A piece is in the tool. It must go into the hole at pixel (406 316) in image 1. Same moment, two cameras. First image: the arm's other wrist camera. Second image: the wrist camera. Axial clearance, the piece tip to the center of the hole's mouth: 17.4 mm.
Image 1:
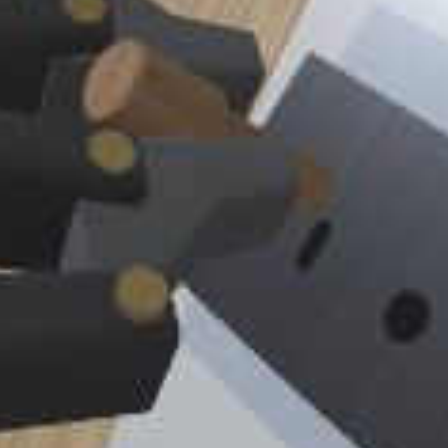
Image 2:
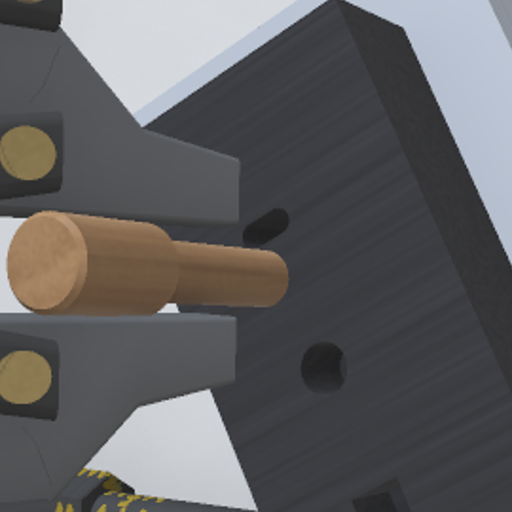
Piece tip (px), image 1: (313, 188)
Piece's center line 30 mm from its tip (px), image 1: (120, 85)
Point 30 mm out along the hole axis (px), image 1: (236, 244)
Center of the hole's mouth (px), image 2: (323, 368)
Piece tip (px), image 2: (264, 278)
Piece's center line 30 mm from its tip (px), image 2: (54, 263)
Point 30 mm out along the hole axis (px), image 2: (155, 375)
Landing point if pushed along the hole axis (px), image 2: (351, 285)
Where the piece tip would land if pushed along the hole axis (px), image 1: (402, 233)
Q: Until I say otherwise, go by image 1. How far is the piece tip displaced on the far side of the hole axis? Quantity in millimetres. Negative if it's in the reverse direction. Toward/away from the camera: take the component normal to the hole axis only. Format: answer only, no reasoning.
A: +6.1
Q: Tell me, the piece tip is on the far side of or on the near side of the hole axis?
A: Far side
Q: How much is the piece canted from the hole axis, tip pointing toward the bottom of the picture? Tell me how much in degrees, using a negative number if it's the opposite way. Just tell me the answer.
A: 0
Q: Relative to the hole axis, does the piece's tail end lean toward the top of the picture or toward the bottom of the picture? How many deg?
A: 0°
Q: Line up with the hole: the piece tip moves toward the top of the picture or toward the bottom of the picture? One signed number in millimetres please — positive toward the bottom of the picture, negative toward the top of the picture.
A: +9.0
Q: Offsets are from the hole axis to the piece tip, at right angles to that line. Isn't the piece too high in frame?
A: Yes
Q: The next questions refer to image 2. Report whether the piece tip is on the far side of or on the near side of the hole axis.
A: Near side
